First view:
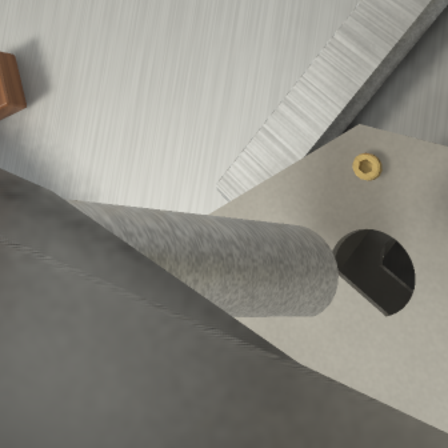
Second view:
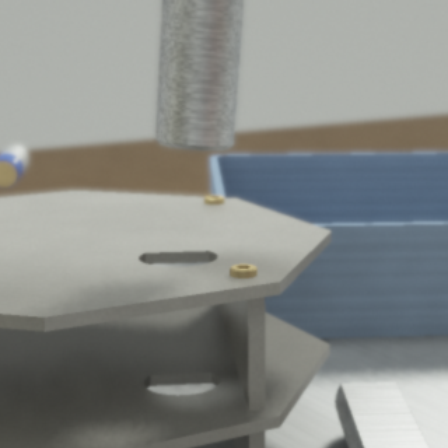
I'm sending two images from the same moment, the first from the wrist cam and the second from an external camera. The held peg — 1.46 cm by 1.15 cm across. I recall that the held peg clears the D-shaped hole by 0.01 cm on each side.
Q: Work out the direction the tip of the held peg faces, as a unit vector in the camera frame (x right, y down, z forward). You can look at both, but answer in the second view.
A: [-0.09, 0.96, 0.27]

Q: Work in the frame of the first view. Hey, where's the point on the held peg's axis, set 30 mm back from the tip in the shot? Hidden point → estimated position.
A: (192, 265)

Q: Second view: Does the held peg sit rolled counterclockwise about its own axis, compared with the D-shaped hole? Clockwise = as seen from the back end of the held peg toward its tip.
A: Yes

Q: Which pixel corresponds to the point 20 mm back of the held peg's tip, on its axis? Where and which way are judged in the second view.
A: (201, 34)

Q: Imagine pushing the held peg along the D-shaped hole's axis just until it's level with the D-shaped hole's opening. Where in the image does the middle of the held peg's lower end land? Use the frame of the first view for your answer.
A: (345, 269)

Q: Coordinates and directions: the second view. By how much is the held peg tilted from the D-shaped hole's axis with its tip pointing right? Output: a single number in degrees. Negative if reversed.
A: -5

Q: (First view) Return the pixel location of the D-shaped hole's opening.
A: (371, 272)

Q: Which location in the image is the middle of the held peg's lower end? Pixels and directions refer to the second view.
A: (194, 146)

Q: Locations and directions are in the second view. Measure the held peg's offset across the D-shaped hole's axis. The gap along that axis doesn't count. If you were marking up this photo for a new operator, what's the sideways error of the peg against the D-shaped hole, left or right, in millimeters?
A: Right, 3.5 mm

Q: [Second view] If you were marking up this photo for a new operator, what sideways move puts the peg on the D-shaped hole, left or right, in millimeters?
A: Left, 3.5 mm

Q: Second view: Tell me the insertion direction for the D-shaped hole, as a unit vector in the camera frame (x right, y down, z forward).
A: [0.00, 0.95, 0.31]

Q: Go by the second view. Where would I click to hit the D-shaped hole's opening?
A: (178, 257)

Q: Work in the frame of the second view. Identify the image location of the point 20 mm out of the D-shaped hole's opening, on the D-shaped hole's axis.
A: (175, 149)

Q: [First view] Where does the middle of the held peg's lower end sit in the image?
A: (298, 271)

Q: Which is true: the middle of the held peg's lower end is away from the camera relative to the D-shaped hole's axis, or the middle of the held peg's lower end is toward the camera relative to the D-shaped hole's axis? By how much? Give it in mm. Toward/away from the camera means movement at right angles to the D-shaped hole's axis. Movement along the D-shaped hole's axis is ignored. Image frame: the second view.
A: Away, 2.7 mm

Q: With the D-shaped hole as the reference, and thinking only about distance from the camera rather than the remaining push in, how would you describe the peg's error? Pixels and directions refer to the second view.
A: Further from the camera than the target

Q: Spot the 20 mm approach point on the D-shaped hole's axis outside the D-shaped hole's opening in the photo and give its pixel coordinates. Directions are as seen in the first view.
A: (325, 275)

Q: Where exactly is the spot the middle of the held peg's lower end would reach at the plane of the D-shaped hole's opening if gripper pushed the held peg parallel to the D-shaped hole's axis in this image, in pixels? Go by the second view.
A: (196, 253)

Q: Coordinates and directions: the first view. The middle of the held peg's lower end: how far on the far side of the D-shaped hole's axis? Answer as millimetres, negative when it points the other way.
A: 4.3

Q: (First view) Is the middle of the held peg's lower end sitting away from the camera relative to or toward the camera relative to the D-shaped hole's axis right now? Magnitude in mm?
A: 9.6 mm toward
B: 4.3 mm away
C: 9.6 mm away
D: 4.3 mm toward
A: B
